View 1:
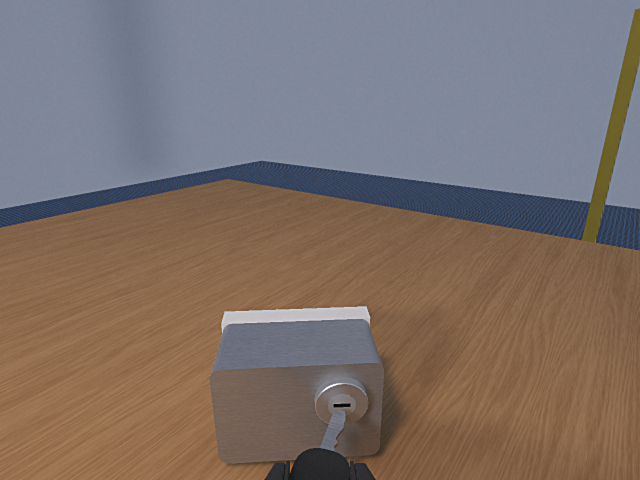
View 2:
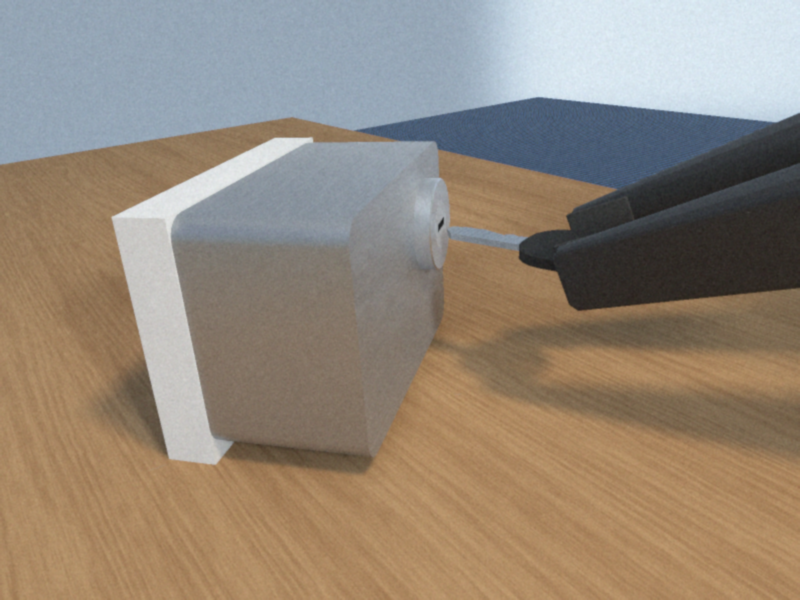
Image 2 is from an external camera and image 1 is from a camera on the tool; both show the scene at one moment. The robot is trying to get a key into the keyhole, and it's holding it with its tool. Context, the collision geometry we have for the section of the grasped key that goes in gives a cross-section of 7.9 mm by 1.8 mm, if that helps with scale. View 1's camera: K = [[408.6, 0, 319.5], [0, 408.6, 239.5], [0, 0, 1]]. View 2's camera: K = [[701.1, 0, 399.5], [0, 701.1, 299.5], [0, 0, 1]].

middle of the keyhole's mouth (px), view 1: (341, 405)
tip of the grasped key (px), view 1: (342, 412)
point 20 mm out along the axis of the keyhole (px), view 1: (347, 437)
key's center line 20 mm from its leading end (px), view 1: (331, 443)
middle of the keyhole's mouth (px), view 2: (440, 224)
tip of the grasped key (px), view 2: (449, 230)
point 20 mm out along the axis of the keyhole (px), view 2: (510, 225)
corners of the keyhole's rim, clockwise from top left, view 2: (443, 216), (444, 223), (438, 232), (437, 225)
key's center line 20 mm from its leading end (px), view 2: (510, 240)
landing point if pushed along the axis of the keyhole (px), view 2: (441, 230)
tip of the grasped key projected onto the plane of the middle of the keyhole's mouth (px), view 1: (341, 408)
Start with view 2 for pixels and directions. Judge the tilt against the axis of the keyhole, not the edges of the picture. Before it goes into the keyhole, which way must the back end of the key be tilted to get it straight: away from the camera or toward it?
The back end must be tilted 20° away from the camera.
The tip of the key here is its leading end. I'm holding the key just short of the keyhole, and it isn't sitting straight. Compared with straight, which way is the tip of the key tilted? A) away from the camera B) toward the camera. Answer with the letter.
A
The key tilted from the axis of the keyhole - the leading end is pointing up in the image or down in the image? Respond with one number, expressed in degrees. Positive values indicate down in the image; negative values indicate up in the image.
-7
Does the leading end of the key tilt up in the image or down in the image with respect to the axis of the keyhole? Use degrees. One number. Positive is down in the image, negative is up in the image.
-7
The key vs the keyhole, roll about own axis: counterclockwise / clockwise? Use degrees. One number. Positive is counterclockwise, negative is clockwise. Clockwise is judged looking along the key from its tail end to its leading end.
0
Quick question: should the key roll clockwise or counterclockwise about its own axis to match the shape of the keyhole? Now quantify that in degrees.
0°
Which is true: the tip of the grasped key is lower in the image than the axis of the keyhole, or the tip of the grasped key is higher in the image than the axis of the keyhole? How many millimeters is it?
lower, 2 mm
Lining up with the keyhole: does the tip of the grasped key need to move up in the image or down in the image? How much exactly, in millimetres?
up, 2 mm
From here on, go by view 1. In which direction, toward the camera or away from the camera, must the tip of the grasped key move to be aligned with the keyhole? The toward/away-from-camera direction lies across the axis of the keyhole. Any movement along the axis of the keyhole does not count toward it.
toward
